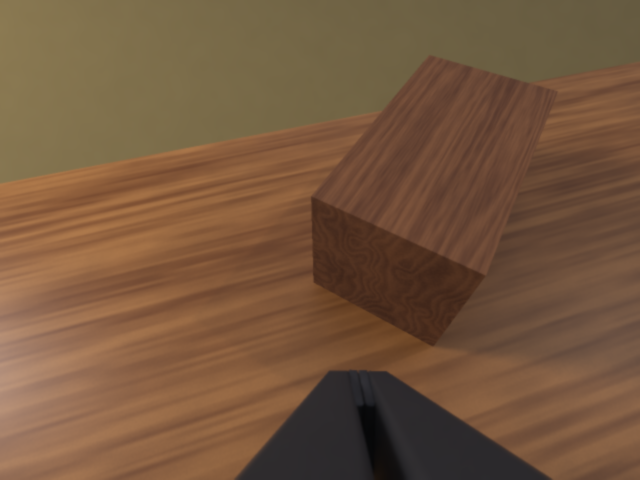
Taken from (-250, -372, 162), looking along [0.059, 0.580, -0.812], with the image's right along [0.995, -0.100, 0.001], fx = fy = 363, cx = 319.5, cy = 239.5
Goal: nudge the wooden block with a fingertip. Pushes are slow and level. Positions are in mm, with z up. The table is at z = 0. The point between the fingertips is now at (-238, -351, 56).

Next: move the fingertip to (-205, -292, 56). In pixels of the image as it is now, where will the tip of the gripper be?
(419, 222)

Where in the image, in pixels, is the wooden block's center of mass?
(431, 190)

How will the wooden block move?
It slides along with almost no turn.

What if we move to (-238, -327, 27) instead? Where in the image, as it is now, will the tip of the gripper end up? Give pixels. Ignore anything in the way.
(340, 351)

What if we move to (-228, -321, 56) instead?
(373, 298)

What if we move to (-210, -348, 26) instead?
(426, 405)

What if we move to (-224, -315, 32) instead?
(373, 312)
